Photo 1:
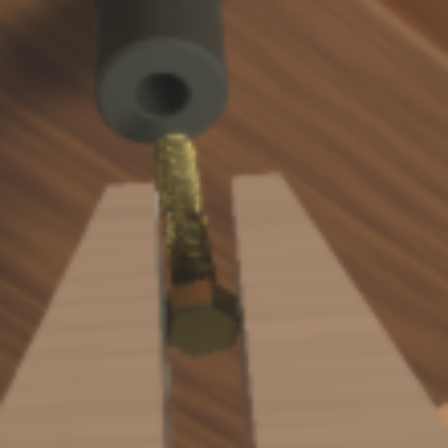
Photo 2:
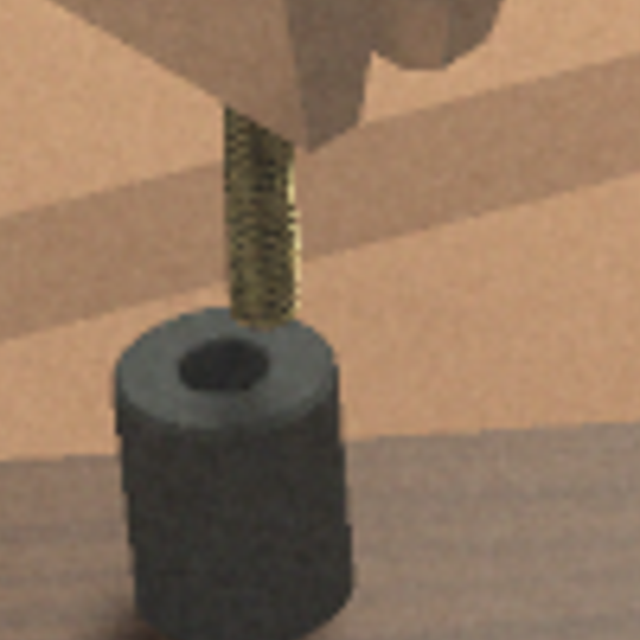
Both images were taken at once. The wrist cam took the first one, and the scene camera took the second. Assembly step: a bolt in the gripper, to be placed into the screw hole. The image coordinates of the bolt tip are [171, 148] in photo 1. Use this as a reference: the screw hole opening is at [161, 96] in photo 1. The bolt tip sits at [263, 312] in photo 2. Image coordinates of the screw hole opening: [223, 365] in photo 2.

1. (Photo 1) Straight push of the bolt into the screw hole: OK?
No. Swing the bolt's back end 4 degrees left, pivoting on its leading end. Shift the bolt 0.6 mm left and 2.2 mm to the near side. Then guide it straight in.
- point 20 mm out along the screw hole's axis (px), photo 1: [169, 283]
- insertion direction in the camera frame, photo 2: [0.08, 0.77, 0.63]
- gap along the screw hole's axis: 3.4 mm
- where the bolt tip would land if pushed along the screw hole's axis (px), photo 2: [269, 378]
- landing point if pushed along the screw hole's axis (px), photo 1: [170, 119]
